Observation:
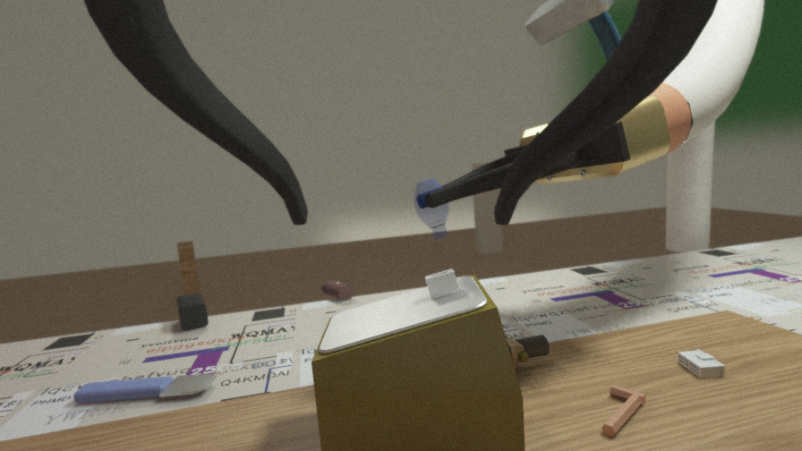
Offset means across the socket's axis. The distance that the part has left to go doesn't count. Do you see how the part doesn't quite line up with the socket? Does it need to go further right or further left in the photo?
It needs to go further left.
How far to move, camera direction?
51 mm toward the camera.
